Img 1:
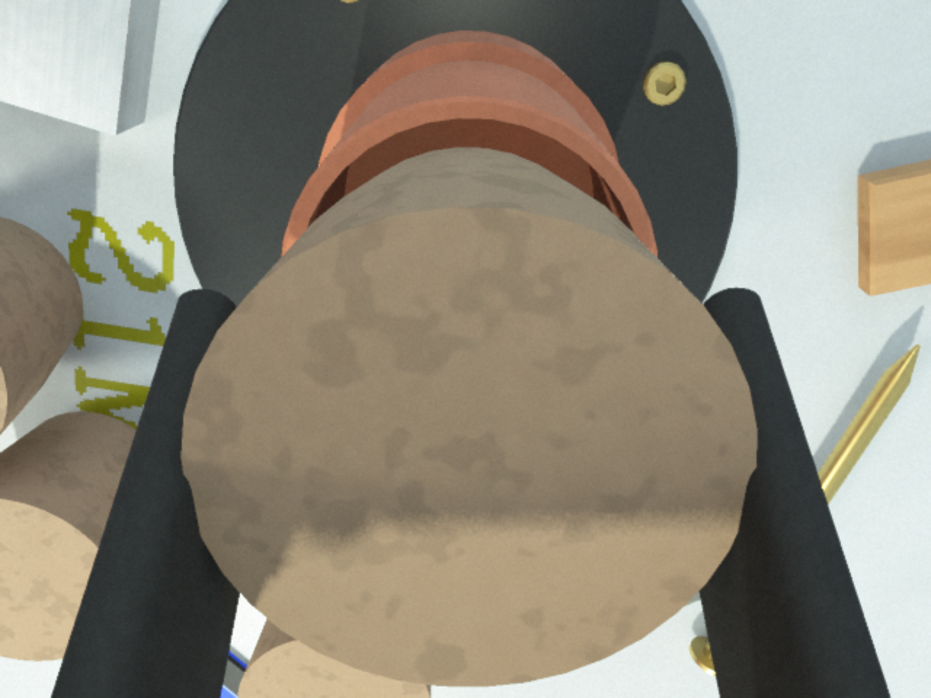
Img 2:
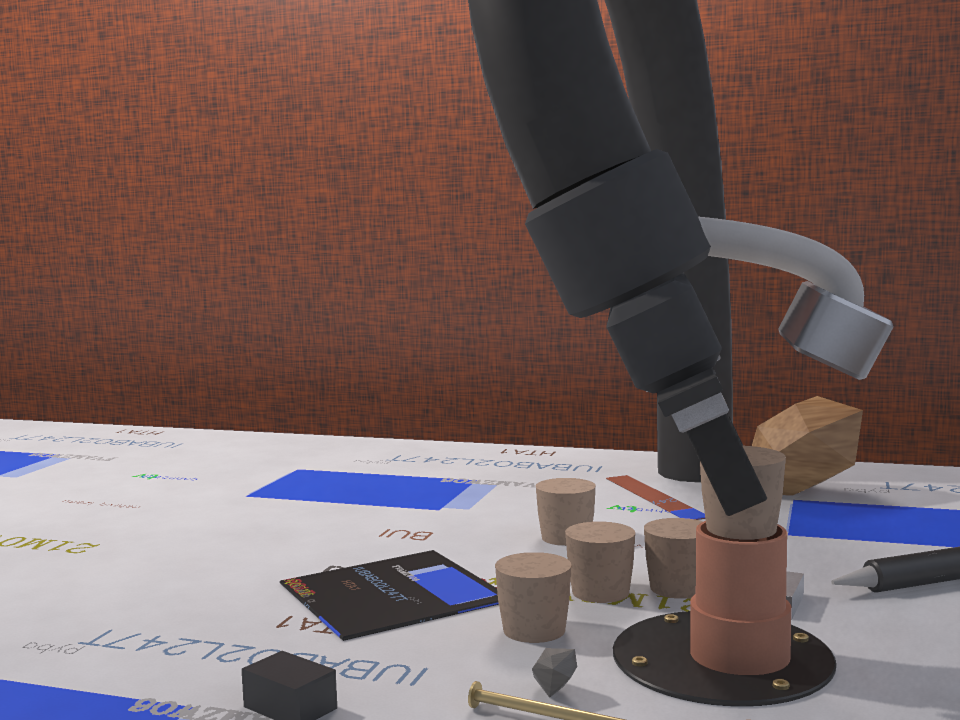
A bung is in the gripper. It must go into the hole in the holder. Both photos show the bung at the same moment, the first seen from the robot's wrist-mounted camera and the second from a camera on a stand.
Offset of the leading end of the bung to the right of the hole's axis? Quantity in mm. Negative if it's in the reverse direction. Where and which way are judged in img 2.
0.0
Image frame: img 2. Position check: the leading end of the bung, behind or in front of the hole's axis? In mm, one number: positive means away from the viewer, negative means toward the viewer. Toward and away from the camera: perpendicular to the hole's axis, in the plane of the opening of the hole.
0.2
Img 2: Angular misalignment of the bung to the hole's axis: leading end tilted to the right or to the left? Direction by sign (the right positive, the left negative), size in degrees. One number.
0
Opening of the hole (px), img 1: [469, 293]
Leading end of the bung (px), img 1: [466, 294]
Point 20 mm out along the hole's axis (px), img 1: [469, 404]
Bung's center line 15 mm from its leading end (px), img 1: [467, 371]
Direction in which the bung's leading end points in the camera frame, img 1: [0.00, -0.44, 0.90]
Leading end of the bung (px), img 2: [741, 528]
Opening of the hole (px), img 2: [741, 529]
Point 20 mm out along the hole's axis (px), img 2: [741, 478]
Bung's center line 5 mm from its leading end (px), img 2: [741, 516]
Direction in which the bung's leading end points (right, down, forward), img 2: [0.03, 0.99, 0.16]
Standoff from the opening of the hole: 0.2 mm
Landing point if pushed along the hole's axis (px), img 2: [741, 529]
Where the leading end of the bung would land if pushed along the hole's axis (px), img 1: [466, 293]
